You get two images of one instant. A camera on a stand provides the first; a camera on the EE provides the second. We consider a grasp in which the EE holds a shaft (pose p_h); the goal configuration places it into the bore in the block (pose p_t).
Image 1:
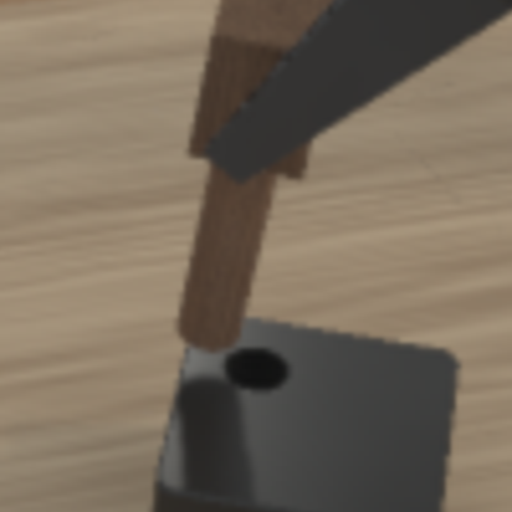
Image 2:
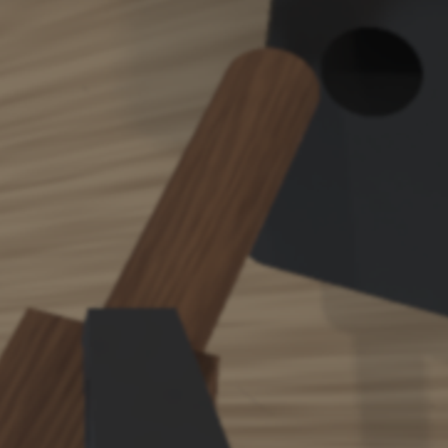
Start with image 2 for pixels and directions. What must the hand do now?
Tilt the shaft's rear end 6° left and 3° closer to the camera, pivoting on its tip. Shift the shaft 11.1 mm right and 3.8 mm closer to the camera. Then guide it straight in.
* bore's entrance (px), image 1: x=256, y=368
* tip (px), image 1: x=208, y=328
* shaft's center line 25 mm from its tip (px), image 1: x=226, y=249
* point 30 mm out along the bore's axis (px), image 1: x=270, y=265
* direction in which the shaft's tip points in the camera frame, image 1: [-0.06, 0.70, 0.71]
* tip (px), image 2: x=270, y=89
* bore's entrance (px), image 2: x=370, y=73
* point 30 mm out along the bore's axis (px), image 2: x=295, y=194
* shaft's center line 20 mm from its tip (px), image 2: x=226, y=179
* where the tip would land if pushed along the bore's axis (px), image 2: x=293, y=55
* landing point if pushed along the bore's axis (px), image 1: x=204, y=359
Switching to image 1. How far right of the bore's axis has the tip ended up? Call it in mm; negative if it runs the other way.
-11.7
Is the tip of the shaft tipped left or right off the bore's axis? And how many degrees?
4° left
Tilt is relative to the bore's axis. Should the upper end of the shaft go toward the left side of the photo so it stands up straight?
Yes
